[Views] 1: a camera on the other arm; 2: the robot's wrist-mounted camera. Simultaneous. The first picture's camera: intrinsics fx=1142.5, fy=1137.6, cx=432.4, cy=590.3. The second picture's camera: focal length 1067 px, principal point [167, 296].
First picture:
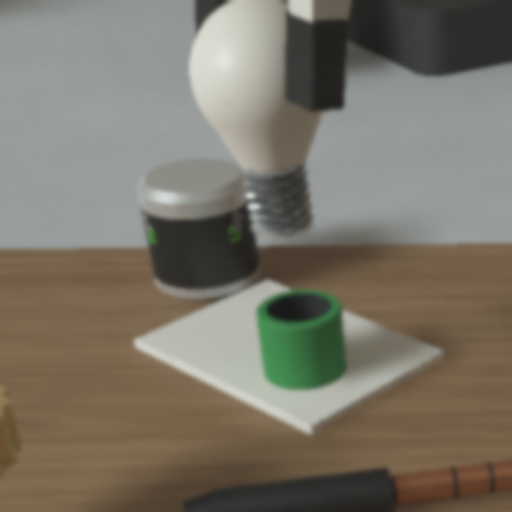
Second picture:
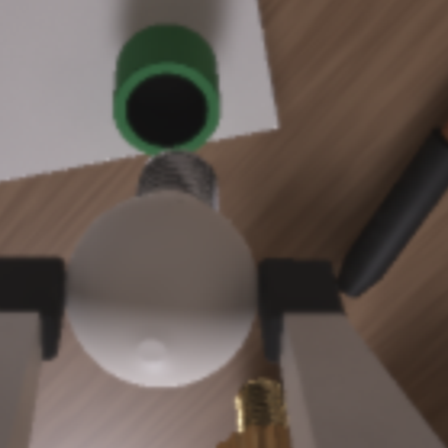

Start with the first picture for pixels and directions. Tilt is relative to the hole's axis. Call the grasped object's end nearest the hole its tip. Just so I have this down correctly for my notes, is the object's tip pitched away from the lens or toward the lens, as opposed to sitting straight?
Toward

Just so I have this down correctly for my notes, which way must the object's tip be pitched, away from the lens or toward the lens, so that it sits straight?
Away

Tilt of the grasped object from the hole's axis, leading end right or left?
Right

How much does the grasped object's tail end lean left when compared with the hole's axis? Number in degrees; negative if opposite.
2

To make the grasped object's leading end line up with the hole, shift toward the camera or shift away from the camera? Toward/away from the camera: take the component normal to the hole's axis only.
Away

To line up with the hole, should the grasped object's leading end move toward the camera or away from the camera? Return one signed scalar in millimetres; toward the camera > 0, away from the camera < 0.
-3.0

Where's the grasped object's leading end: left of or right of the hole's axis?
Left
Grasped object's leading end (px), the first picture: [283, 227]
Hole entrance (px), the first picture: [298, 307]
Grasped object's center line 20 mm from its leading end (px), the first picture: [269, 132]
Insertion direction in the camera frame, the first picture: [0.03, 0.77, 0.64]
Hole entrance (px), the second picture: [166, 111]
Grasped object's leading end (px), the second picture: [178, 183]
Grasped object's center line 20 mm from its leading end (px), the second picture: [168, 248]
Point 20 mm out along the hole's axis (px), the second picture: [167, 167]
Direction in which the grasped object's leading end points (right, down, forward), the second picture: [0.09, -0.60, 0.80]
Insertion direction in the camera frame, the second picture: [0.00, -0.61, 0.79]
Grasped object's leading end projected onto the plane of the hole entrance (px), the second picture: [177, 124]
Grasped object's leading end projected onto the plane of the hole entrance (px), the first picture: [293, 313]

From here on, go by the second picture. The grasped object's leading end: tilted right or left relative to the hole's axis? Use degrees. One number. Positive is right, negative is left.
5

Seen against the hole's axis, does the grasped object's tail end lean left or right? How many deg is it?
Left, 5°

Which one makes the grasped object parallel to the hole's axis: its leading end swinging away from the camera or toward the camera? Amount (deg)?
Toward, 1°
